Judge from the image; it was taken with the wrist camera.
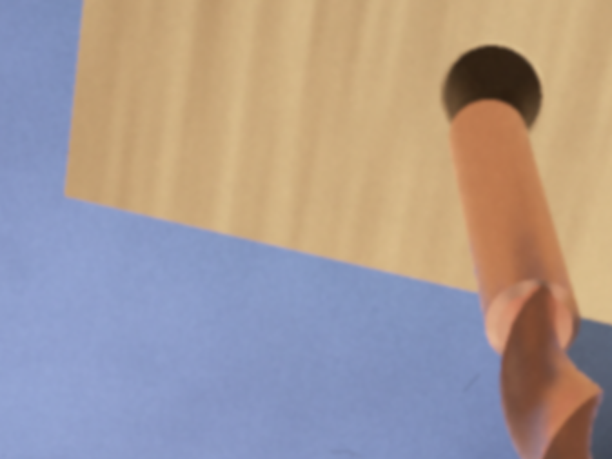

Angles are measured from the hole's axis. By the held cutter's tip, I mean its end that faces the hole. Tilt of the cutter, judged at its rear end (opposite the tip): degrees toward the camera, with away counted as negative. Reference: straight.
-4.8°

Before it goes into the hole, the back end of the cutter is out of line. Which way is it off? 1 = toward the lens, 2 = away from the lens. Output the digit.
2

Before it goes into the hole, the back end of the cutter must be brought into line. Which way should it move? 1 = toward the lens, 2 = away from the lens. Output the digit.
1

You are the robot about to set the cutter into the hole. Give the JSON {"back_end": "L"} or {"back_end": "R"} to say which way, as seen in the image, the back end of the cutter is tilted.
{"back_end": "R"}

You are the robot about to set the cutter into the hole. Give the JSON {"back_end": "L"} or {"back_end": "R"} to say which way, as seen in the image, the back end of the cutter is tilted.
{"back_end": "R"}

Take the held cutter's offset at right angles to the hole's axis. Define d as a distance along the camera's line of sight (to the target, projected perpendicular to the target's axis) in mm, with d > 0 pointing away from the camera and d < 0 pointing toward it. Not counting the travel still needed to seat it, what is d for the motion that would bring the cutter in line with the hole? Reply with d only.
-1

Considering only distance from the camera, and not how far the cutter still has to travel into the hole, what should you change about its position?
Move it closer to the camera

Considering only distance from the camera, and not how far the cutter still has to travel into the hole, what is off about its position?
It is too far from the camera
